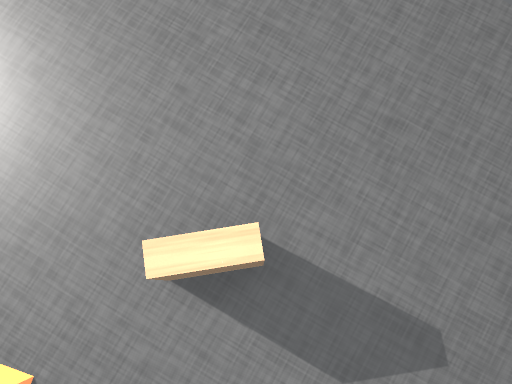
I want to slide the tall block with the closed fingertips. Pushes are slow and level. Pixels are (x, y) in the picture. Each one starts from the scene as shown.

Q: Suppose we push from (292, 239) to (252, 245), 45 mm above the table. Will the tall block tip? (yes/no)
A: no

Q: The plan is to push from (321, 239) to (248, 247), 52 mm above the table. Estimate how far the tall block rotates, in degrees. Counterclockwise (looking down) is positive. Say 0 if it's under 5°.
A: 0
